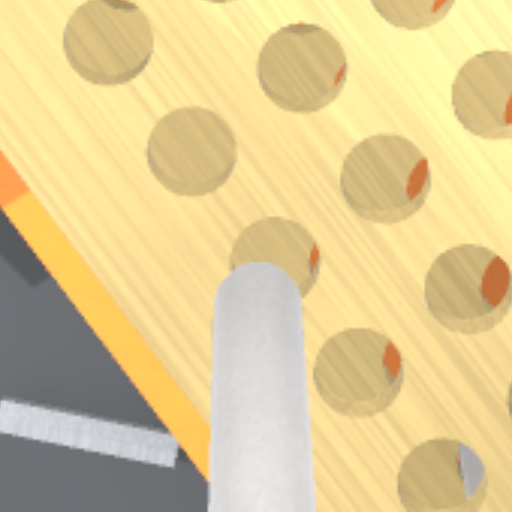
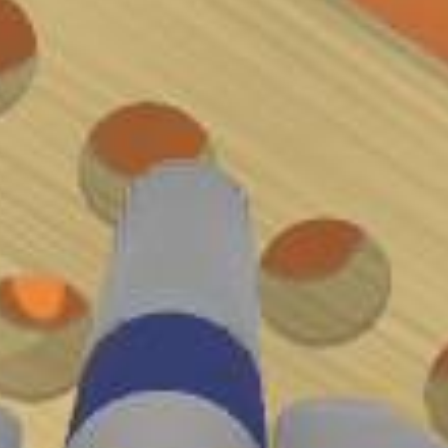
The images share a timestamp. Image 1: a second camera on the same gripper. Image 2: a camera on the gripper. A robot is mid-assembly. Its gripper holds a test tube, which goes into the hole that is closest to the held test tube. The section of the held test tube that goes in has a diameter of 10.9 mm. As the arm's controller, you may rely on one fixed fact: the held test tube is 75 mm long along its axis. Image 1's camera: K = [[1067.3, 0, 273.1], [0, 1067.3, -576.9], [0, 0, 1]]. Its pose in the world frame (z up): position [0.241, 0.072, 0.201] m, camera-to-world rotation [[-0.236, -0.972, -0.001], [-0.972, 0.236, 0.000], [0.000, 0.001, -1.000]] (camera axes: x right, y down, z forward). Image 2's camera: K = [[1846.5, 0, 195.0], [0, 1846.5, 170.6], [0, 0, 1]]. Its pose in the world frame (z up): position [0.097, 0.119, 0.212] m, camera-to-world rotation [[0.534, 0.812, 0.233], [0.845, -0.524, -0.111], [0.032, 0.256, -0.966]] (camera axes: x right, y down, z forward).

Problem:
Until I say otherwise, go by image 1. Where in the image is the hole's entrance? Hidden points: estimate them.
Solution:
x=275, y=262

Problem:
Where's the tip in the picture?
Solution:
x=257, y=299

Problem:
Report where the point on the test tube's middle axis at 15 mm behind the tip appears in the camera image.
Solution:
x=260, y=417

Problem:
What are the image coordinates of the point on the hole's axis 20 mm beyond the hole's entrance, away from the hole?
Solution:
x=275, y=399

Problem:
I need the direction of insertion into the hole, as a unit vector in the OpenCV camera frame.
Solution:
[0.00, 0.00, 1.00]

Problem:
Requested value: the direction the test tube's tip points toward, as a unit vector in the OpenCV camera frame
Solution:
[-0.04, -0.05, 1.00]

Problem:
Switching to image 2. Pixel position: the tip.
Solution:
x=185, y=220

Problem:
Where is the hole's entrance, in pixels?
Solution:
x=148, y=170

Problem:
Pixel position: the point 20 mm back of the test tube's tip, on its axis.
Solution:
x=179, y=292

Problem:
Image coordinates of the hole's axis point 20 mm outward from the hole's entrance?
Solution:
x=150, y=238

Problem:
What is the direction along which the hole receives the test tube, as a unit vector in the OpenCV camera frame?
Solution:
[-0.03, -0.26, 0.97]

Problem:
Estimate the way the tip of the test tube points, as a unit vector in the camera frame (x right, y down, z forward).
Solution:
[0.02, -0.23, 0.97]

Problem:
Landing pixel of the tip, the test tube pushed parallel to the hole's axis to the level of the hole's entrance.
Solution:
x=182, y=190

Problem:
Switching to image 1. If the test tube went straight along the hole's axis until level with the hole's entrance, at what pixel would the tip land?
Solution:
x=258, y=242

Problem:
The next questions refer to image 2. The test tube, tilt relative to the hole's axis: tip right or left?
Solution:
right

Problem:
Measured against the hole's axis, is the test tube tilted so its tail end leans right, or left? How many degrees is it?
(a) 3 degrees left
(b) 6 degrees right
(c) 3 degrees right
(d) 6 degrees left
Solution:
a

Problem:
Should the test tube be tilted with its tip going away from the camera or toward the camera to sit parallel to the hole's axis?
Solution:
toward

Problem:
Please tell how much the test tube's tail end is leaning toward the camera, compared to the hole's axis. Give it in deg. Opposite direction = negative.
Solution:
2

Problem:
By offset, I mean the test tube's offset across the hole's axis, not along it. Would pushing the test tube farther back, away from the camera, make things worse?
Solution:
Yes

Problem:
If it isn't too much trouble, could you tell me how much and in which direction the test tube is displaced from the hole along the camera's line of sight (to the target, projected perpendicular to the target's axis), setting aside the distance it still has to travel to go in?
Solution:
2.0 mm away from the camera

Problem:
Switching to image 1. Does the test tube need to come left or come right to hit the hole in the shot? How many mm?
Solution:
Right, 2.3 mm
